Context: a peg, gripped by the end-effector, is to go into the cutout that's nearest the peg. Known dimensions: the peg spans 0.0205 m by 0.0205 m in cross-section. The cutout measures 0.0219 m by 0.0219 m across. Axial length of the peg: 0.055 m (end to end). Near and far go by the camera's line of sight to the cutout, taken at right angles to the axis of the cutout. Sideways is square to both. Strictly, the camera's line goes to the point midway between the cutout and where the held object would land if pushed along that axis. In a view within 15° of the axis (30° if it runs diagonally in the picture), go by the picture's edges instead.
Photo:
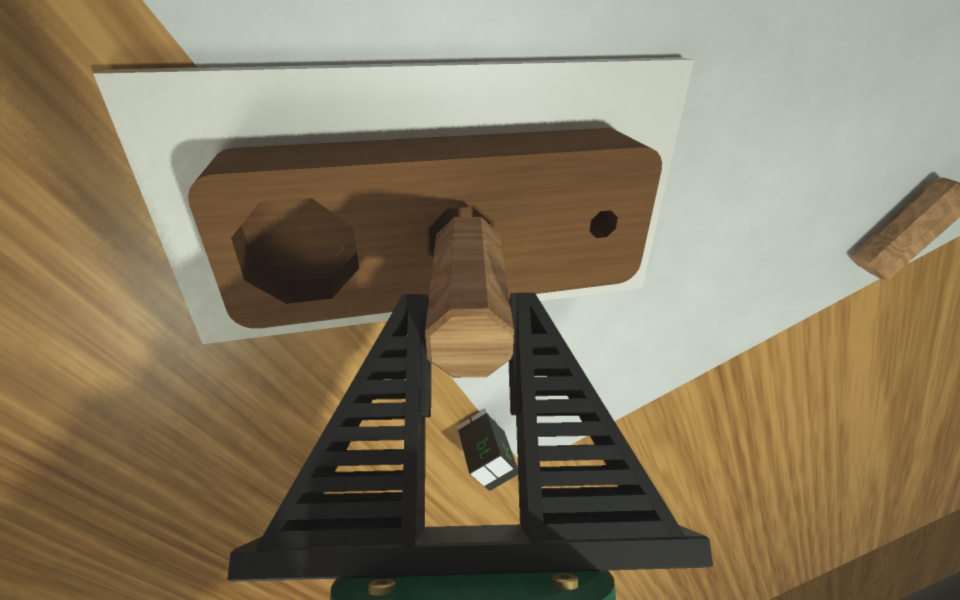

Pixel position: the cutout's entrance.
(460, 238)
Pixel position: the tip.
(468, 244)
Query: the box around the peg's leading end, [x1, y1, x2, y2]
[440, 218, 495, 268]
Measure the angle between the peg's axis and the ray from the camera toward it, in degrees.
26.1°
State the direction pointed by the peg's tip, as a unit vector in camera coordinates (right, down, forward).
[-0.03, -0.54, 0.84]
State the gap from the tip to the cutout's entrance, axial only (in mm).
10.1 mm
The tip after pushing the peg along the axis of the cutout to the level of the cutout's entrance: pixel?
(462, 231)
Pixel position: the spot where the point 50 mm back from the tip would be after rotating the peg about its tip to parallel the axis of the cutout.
(510, 333)
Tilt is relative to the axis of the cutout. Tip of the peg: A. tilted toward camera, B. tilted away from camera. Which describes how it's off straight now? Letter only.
B
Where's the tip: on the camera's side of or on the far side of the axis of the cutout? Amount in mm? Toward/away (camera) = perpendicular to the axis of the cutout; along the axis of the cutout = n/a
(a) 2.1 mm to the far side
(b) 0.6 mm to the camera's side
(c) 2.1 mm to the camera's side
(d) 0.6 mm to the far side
c
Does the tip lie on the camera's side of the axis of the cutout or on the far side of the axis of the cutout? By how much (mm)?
Camera's side, 2.1 mm
